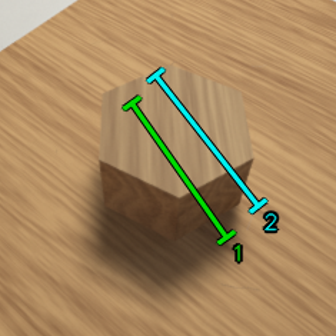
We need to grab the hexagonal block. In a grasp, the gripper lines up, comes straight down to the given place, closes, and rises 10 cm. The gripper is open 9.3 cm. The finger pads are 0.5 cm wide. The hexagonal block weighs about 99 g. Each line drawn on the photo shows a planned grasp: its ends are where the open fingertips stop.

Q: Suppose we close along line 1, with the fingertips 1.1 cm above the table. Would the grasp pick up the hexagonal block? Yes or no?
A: Yes
